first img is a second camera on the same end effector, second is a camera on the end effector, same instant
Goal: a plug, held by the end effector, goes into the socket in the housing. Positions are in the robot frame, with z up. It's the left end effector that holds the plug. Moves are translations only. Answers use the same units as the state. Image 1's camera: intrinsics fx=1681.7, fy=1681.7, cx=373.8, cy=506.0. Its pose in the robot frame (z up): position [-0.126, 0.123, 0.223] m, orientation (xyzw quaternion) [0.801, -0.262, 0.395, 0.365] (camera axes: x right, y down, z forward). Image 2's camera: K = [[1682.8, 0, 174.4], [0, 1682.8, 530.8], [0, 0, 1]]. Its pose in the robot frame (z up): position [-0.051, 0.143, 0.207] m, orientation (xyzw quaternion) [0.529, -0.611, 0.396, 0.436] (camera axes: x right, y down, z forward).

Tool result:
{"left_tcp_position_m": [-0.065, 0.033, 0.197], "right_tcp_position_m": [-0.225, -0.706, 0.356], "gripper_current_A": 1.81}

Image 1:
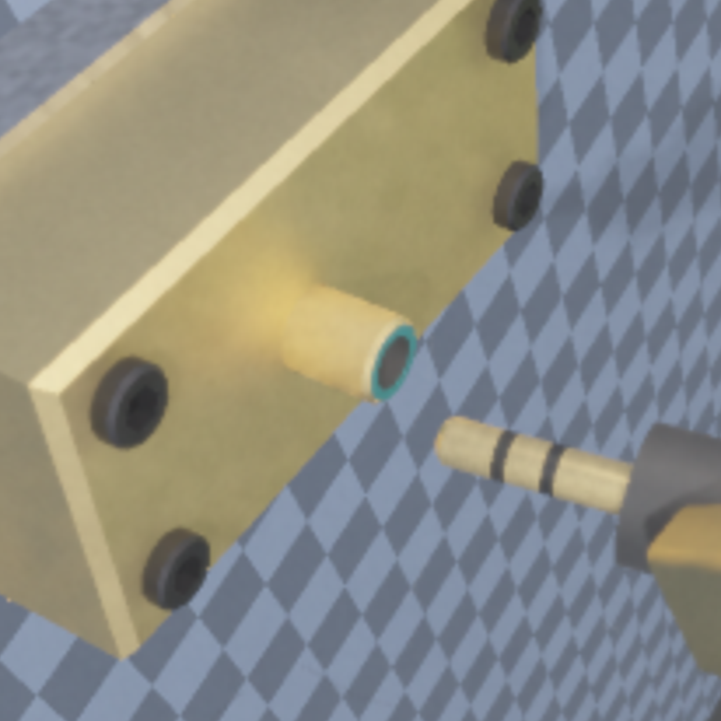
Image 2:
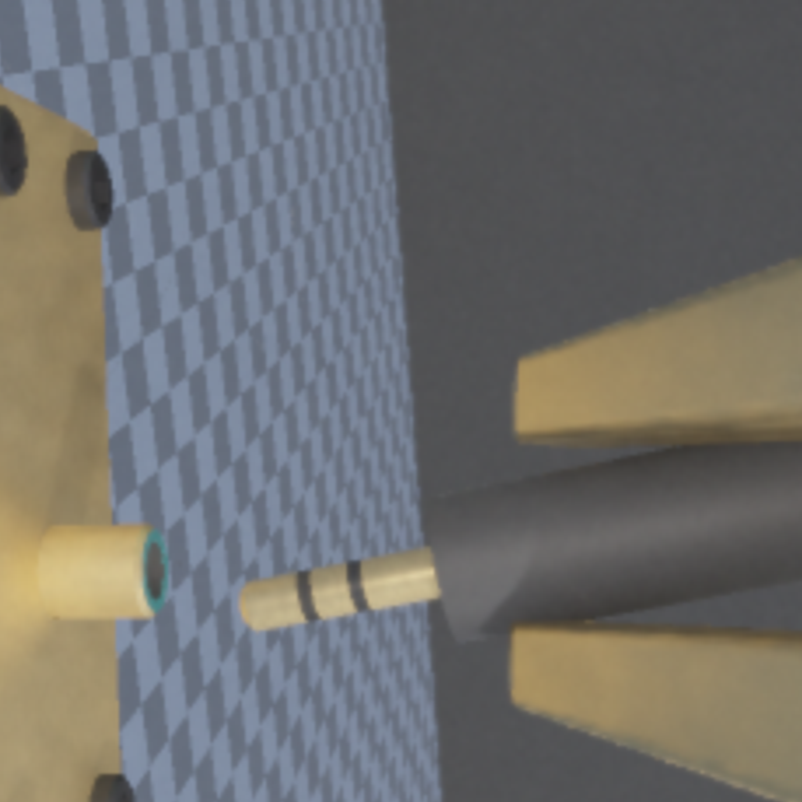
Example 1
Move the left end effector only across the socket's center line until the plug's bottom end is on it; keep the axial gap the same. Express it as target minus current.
[0.003, 0.002, 0.000]
